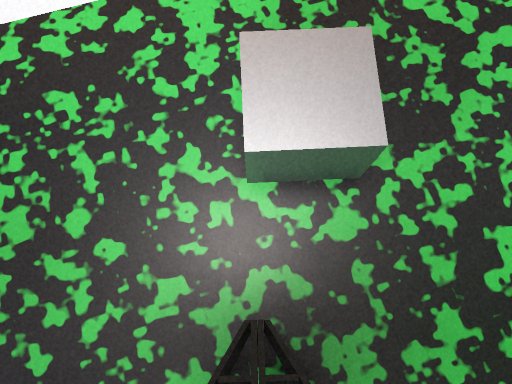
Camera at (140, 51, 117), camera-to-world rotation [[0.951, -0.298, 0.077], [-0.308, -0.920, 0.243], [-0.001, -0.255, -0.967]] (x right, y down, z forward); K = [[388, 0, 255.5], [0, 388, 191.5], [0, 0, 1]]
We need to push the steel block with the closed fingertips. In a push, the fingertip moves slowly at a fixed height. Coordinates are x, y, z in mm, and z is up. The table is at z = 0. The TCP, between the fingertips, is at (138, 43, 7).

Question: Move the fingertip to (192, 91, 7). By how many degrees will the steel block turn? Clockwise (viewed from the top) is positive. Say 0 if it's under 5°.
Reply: -39

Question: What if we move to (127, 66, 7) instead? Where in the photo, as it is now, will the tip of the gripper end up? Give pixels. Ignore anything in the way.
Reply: (196, 256)
